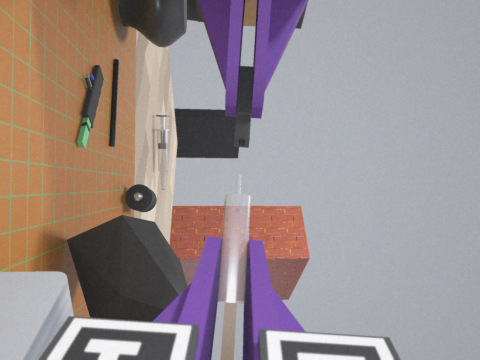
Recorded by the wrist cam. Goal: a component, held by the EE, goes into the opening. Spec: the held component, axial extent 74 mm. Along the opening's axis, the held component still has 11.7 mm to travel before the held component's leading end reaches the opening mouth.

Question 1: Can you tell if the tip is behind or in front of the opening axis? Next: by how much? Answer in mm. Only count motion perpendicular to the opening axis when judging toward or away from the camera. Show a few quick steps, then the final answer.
Tip at (239, 177), opening at (241, 142)
Gap along the axis ≈ 11.7 mm
Pushed straight in, it lands at (241, 138)
Its miss has a component of 3.7 px toward the viewer
Scale that way ≈ 1.44 px/mm
Offset = 3.7 / 1.44 = 2.6 mm
Answer: In front, 2.6 mm
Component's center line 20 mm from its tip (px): (234, 250)
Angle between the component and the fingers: 54°
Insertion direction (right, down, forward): [0.06, -0.95, 0.32]
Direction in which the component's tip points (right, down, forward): [0.06, -0.95, 0.32]
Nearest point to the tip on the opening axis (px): (239, 180)
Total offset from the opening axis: 2.6 mm
